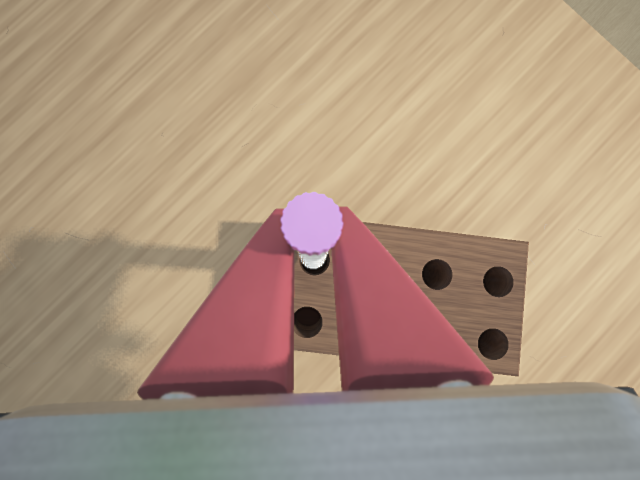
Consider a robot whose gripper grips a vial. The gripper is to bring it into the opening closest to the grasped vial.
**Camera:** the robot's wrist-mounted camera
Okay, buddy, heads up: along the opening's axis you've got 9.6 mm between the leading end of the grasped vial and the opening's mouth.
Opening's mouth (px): (314, 259)
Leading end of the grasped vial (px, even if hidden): (313, 256)
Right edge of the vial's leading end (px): (324, 256)
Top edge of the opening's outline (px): (314, 244)
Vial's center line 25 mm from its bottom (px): (312, 248)
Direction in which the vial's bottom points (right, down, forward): [-0.02, 0.14, 0.99]
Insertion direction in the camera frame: [-0.02, 0.07, 1.00]
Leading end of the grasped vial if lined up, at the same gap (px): (314, 259)
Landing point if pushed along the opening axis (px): (313, 256)

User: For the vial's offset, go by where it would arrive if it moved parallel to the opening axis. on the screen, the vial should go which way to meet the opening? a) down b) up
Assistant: a

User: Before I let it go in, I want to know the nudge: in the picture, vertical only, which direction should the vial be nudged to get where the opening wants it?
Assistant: Down

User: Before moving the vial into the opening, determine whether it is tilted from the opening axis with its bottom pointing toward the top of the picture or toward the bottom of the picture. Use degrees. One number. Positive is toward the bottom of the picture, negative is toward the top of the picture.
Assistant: 4.0

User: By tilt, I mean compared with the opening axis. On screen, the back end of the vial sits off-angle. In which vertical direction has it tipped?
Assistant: Up
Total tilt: 4.0°
